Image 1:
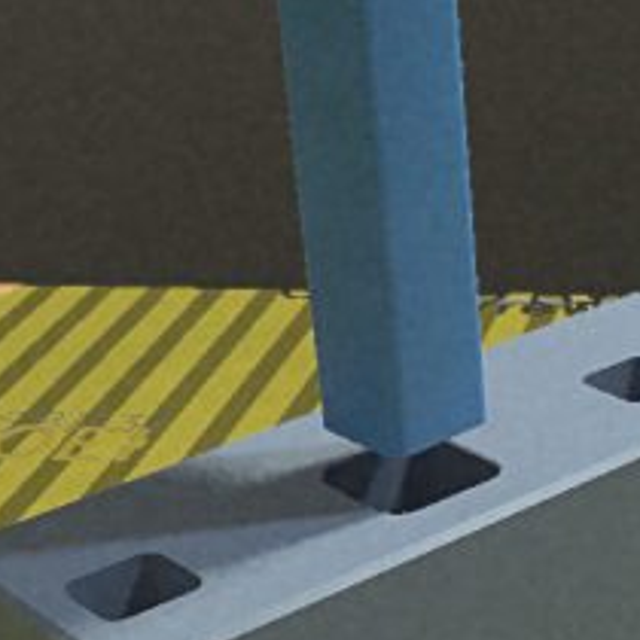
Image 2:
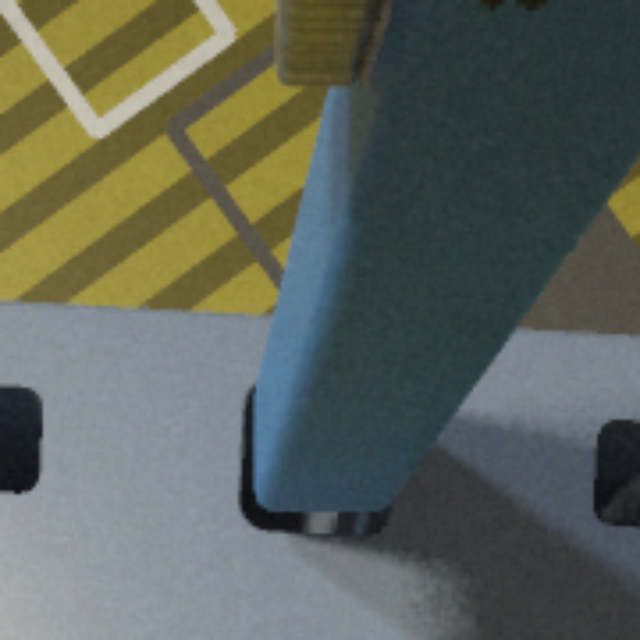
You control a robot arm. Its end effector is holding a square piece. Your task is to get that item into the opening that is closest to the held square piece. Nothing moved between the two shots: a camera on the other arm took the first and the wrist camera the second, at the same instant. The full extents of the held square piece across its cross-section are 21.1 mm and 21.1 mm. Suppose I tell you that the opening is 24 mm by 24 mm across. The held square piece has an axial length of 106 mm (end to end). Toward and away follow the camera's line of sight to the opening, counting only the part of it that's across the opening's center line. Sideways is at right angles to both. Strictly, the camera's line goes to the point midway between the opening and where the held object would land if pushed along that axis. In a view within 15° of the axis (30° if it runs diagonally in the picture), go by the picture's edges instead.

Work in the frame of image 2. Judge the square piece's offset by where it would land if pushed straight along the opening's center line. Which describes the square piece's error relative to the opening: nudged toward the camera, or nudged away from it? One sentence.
It's nudged toward the camera.

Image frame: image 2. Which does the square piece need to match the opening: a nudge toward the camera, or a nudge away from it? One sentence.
It needs a nudge away from the camera.

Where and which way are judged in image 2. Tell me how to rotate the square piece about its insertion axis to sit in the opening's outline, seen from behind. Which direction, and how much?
Clockwise, 3 degrees
